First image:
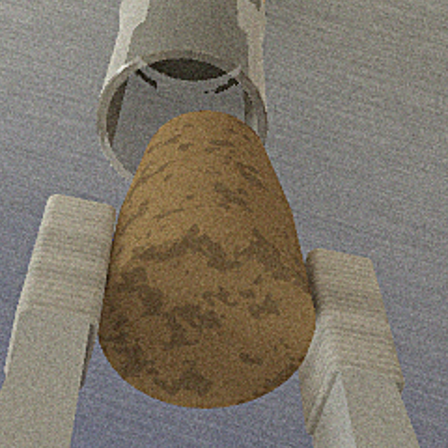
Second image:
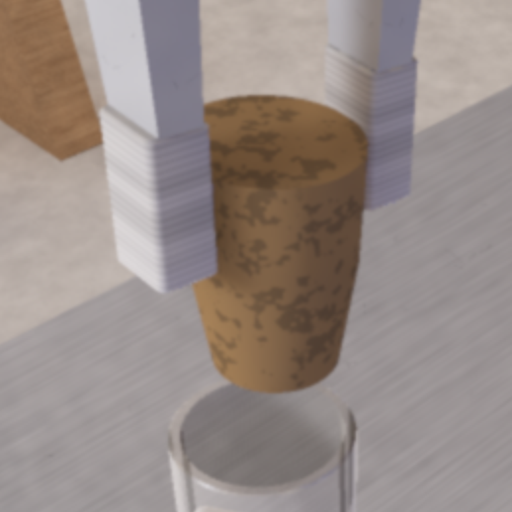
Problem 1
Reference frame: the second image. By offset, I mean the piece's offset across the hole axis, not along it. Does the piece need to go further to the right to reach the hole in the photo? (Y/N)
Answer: N
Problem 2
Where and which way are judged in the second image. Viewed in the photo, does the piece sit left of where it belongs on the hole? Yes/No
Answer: No
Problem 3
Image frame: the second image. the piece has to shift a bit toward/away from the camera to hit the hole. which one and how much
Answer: toward, 4.0 mm
